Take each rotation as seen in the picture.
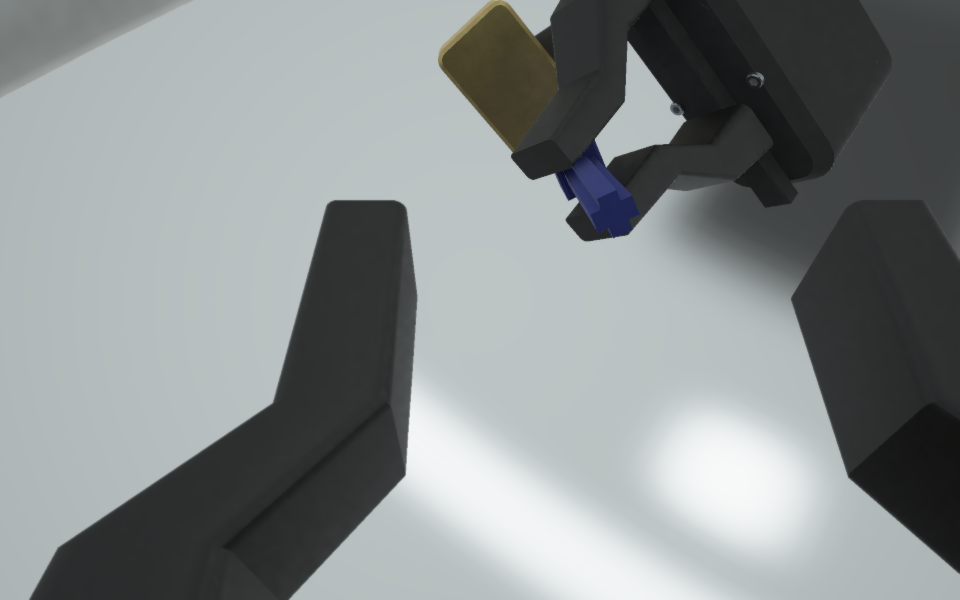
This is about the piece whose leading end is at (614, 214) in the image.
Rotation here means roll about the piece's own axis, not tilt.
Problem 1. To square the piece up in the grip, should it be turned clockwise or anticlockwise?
anticlockwise

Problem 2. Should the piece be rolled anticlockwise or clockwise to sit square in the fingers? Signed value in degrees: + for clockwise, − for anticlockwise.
-16
